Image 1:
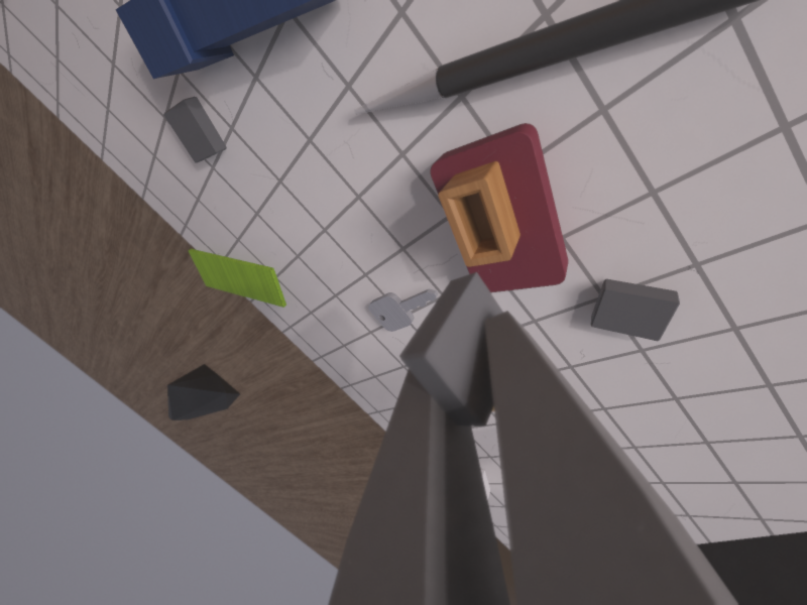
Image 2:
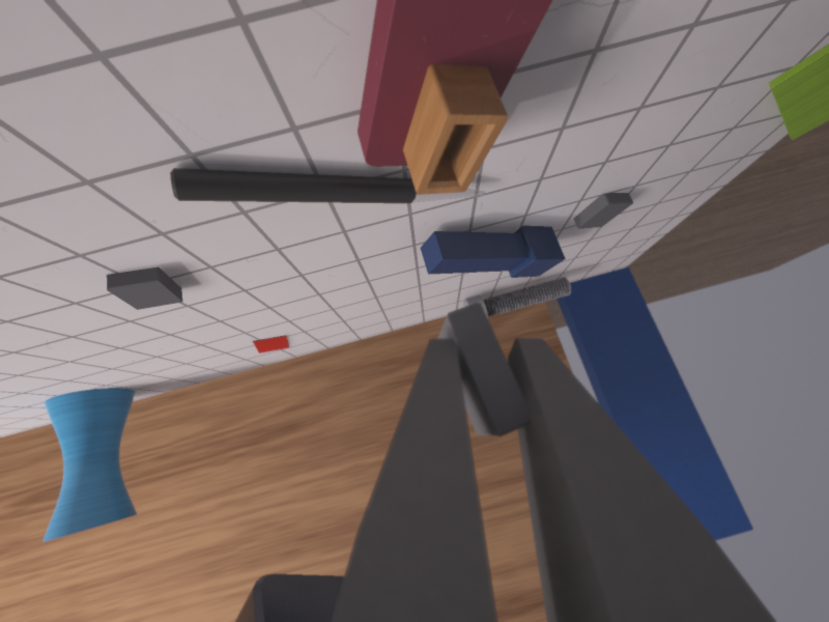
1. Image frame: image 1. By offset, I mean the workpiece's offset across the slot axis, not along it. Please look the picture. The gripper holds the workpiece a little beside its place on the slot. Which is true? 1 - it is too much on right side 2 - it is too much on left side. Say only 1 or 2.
1

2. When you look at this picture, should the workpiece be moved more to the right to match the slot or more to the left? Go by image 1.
left

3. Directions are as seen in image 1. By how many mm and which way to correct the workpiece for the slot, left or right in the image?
12.4 mm left

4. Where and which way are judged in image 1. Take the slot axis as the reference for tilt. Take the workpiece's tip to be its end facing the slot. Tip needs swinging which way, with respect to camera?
Away from the camera.

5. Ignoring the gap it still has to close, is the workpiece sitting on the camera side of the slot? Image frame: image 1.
Yes

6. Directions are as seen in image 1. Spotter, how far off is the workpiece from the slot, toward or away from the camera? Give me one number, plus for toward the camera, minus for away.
+9.2 mm

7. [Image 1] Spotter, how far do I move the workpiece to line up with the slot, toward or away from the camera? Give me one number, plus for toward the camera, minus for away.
-9.2 mm

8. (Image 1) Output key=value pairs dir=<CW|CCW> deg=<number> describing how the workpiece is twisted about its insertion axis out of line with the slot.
dir=CCW deg=13

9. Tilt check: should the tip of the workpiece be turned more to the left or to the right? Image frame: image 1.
left

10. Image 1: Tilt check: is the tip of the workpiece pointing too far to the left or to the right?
right

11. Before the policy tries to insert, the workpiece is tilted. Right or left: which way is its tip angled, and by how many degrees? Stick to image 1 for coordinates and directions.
Right, 4 degrees
